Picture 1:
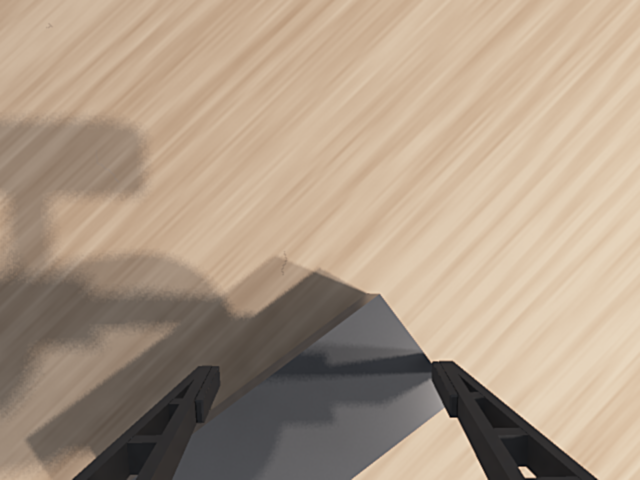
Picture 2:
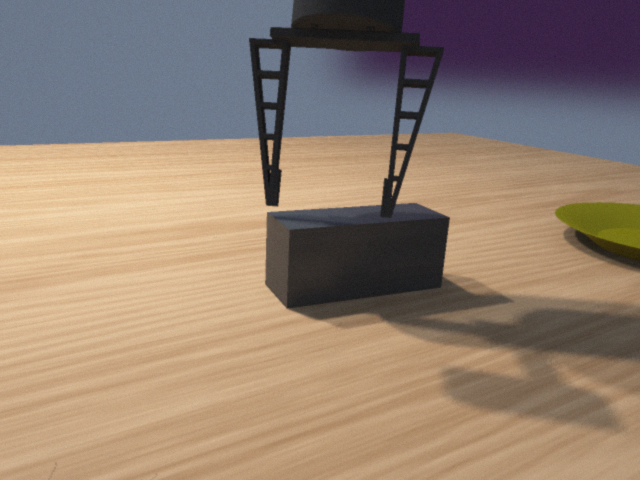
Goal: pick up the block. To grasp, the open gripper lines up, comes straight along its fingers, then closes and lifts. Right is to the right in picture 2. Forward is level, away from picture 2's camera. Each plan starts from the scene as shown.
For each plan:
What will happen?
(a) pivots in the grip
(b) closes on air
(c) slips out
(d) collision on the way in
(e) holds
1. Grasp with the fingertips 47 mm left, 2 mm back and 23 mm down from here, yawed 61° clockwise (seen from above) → b
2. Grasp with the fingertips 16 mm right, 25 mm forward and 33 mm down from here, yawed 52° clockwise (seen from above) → e
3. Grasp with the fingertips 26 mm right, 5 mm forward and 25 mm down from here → d
